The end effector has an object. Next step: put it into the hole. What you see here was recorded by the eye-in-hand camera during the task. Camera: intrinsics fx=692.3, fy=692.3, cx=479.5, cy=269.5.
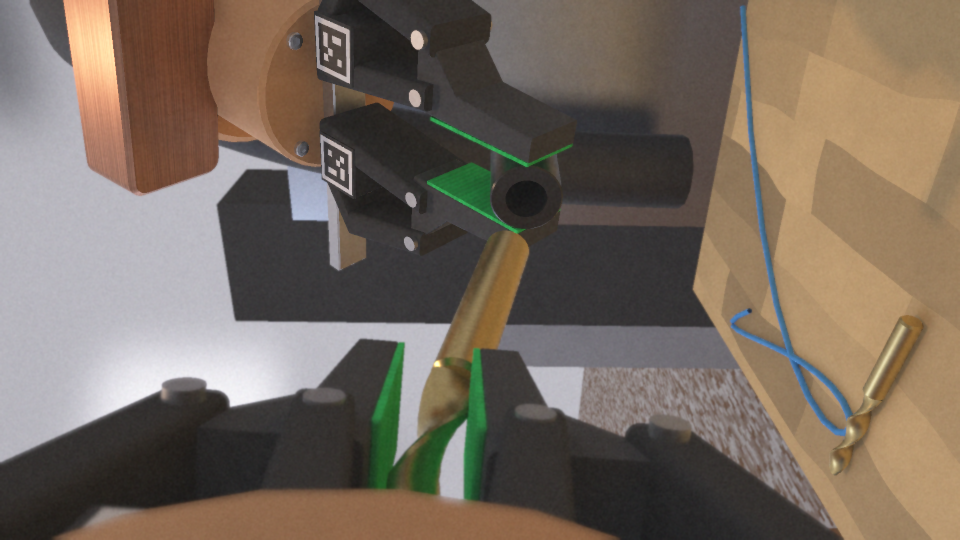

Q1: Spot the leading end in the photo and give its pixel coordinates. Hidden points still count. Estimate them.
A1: (508, 247)
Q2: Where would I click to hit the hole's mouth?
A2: (526, 199)
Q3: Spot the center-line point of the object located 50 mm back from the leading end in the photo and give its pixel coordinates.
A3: (448, 404)
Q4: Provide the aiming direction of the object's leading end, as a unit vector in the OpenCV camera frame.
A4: [0.23, -0.54, 0.81]
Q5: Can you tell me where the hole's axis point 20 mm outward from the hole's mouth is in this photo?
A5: (529, 243)
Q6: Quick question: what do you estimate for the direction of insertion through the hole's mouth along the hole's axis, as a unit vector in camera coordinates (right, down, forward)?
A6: [0.02, -0.58, 0.81]
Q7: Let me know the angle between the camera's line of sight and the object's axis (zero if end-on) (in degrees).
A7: 33.2°
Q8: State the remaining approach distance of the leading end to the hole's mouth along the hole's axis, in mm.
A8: 22 mm
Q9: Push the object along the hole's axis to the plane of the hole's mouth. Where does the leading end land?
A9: (506, 197)
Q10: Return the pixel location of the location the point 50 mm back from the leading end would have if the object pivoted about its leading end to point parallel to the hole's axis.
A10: (512, 418)
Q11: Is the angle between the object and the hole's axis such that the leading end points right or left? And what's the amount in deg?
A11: Right, 11.9°
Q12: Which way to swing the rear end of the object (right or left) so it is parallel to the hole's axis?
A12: Right
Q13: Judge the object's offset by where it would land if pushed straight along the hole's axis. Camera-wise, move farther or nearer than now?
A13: Farther
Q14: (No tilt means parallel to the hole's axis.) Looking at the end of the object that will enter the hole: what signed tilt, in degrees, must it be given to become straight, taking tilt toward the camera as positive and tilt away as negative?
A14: 3.0°
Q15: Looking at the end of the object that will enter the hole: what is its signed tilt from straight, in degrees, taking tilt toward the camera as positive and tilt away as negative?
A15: -3.0°
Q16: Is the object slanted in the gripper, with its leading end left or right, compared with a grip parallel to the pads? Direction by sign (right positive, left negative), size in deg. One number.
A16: 12.3
